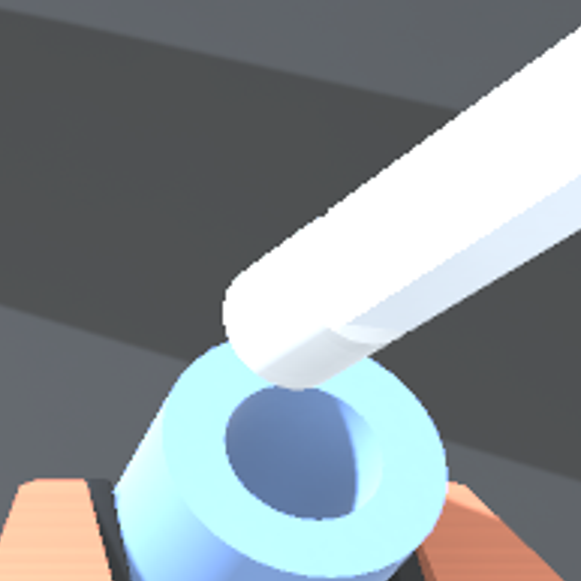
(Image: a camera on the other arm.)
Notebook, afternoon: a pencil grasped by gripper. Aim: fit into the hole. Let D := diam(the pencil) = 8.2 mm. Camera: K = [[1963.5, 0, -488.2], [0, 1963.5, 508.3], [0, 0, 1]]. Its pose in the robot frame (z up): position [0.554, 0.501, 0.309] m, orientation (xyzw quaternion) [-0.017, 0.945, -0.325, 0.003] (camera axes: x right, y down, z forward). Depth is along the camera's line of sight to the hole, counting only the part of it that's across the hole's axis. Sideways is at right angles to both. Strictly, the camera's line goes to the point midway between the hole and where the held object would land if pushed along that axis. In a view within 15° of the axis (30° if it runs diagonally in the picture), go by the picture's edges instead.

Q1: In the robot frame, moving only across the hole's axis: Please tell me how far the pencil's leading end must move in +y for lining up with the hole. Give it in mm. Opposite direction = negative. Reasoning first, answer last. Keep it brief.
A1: Move right ≈ 5.4 mm, along [-0.81, 0.57, -0.10]
Move away from the camera ≈ 1.4 mm, along [-0.58, -0.80, 0.14]
y: 5.4 × 0.57 + 1.4 × -0.8 = 2.0 mm
Answer: 2.0
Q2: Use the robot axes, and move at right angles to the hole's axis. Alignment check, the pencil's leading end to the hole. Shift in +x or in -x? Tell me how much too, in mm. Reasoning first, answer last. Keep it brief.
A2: Move right ≈ 5.4 mm, along [-0.81, 0.57, -0.10]
Move away from the camera ≈ 1.4 mm, along [-0.58, -0.80, 0.14]
x: 5.4 × -0.81 + 1.4 × -0.58 = -5.2 mm
Answer: 5.2 mm -x
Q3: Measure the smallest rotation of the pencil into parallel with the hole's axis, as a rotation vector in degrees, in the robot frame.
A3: [9, 14, -2]
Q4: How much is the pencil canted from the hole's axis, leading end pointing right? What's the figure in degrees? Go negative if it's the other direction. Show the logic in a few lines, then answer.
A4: Leading end at (274,333)
20 mm back along its center line: (503,181)
If it were straight, that would be at (407,122)
The difference has a component of 113.7 px right
At about 20.33 px/mm, that's 113.7 / 20.33 = 5.6 mm
Its back end leans asin(5.6 / 20) = 16° that way, so its leading end points left
Answer: -16
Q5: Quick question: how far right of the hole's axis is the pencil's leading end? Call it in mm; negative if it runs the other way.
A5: -5.4
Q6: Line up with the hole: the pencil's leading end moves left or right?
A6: right
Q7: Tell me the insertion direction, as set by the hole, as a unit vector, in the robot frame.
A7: [0.00, -0.18, -0.98]
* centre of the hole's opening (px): (303,451)
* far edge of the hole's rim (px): (338,398)
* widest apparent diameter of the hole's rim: 164 px
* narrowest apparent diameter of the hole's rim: 128 px
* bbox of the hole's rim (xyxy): [224, 385, 382, 519]
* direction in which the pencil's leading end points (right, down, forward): [-0.23, 0.31, 0.92]
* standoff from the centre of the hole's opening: 10.7 mm
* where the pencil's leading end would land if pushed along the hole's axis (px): (218,421)
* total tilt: 16°
